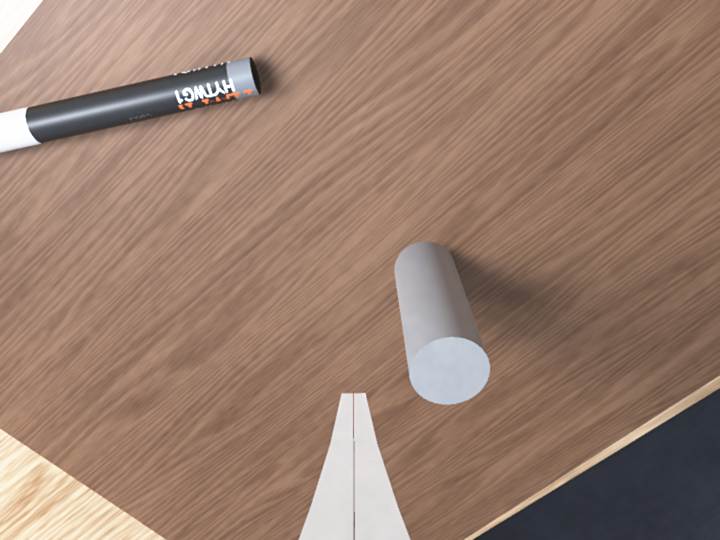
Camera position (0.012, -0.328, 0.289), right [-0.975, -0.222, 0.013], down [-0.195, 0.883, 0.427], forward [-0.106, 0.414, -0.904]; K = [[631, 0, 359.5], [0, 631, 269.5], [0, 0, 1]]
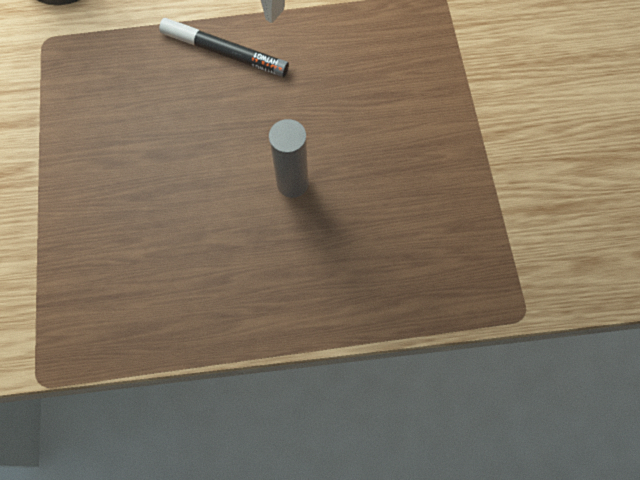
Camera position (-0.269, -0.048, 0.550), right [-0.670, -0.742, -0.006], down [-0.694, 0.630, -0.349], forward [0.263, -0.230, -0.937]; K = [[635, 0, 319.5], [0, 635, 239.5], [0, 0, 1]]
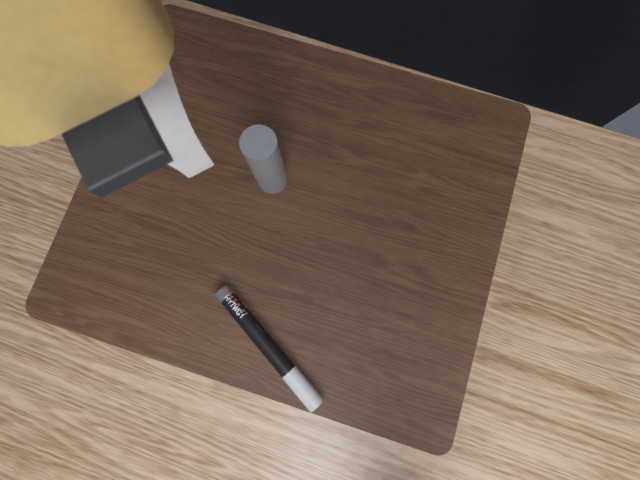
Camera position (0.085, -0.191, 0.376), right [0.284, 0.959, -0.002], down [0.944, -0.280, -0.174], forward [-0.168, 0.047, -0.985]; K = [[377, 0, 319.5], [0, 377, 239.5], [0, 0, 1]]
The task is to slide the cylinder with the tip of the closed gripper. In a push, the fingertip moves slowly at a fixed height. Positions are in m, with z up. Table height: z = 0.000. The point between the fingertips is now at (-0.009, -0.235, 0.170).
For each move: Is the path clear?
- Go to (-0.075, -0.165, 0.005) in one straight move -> No
